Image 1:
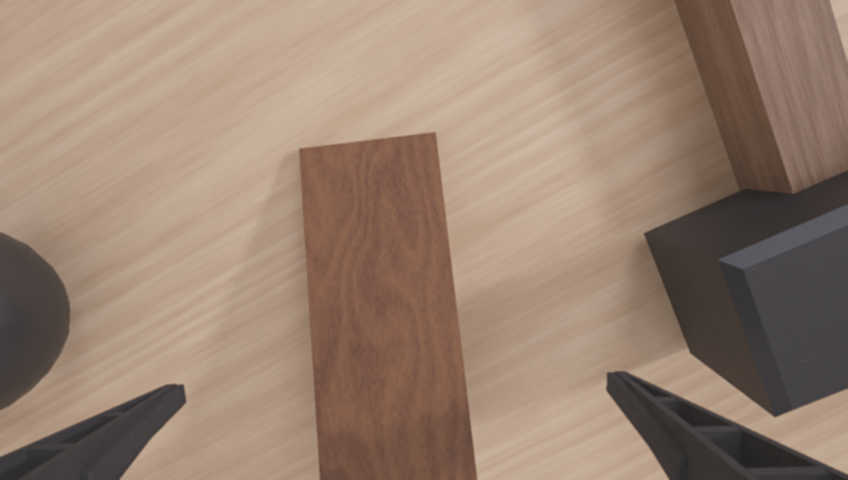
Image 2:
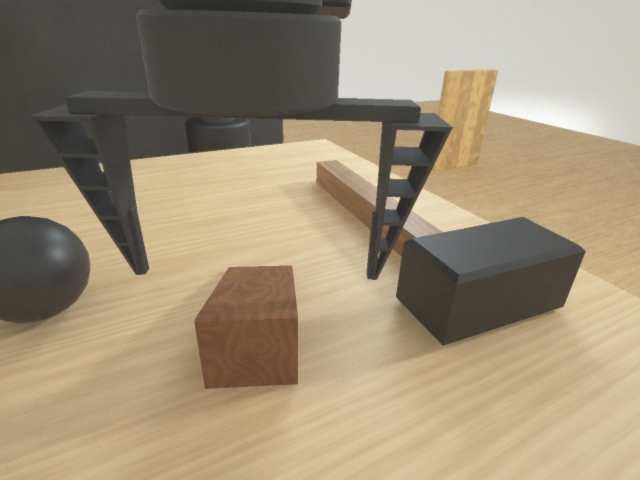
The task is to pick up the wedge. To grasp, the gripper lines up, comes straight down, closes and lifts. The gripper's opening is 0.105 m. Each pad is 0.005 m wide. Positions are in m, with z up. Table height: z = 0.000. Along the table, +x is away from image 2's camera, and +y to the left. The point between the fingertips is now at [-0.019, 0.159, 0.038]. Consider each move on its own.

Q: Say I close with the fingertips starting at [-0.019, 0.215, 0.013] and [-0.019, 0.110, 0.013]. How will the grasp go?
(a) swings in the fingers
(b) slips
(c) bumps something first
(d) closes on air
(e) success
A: e

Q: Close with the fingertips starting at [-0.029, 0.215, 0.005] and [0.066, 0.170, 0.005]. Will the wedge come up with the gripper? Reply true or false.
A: false

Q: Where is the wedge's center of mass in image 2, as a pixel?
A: [254, 314]

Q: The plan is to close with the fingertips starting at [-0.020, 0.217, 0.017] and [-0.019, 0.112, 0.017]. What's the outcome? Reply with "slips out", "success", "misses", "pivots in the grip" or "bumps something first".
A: success

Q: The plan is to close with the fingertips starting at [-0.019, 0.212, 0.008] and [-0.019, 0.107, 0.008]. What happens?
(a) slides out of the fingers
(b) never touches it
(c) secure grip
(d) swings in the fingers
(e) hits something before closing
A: c

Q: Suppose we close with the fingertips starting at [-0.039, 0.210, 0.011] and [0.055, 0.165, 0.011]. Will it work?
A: No

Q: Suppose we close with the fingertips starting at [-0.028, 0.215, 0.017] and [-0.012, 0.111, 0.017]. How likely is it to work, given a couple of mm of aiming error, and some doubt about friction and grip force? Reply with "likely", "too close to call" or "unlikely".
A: likely

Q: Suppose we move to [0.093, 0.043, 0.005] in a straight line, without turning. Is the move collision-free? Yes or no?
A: No
